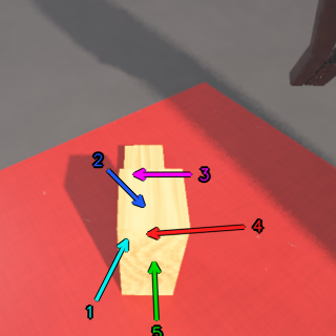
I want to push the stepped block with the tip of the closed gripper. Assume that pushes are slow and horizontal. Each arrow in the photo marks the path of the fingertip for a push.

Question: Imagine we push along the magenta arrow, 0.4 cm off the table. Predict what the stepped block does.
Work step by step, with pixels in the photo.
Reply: The push goes from [189, 174] to [135, 174].
In the photo, it goes mostly left.
The center of mass is at [147, 222]. Projected to the push's height, it's at [145, 242].
The push's line passes above the center of mass.
Pushing left, above the center of mass, turns it counterclockwise.
Answer: It slides, and turns counterclockwise by about 25° (seen from above).
